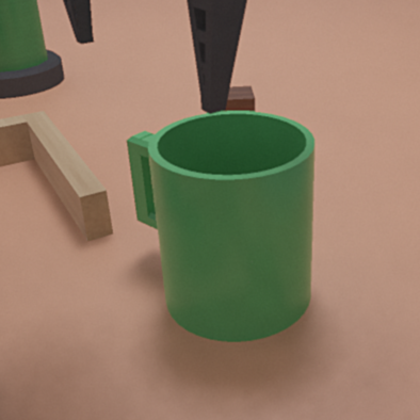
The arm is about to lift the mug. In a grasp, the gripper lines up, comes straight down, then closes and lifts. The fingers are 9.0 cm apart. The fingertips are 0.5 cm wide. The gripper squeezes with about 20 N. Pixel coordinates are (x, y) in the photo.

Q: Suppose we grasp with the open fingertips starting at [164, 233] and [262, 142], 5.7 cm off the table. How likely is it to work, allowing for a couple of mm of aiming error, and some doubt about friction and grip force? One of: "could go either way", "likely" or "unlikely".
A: likely
